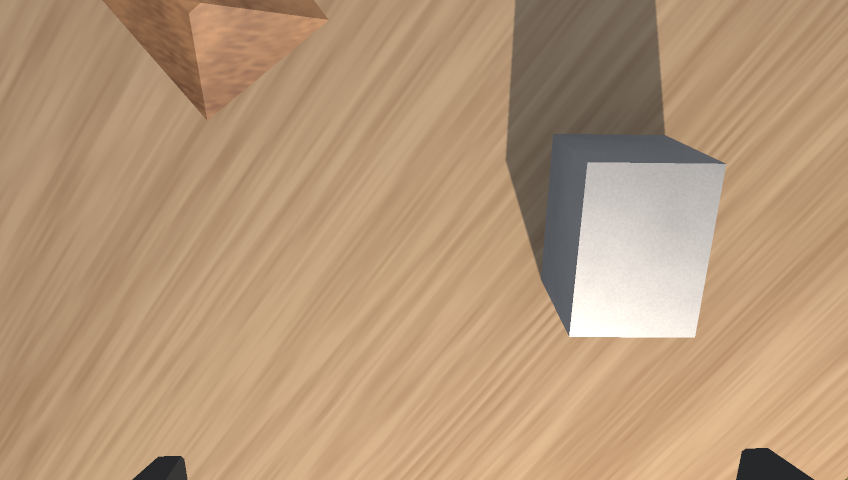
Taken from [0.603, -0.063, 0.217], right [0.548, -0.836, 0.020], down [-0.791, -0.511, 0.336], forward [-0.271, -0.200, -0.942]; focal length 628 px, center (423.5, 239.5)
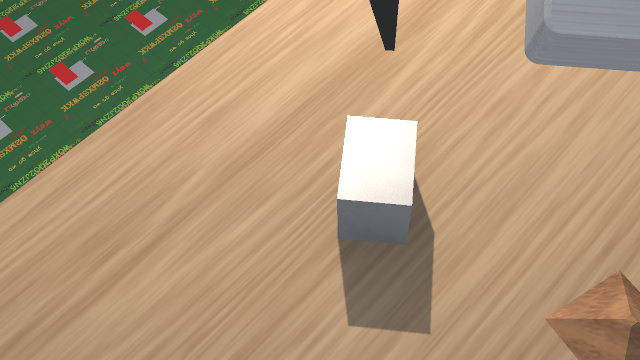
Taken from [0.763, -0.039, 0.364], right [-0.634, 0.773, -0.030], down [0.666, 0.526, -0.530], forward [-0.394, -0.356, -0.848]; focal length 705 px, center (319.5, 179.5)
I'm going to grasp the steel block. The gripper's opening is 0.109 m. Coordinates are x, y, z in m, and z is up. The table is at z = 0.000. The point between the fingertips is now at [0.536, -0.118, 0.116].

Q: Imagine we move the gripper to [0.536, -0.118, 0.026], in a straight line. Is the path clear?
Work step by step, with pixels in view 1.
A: Path of the gripper's tip: [464, 476] to [443, 290]
Height above the table: 0.116 m to 0.026 m
After 0.071 m, a finger hits the steel block at [625, 298].
Answer: No.
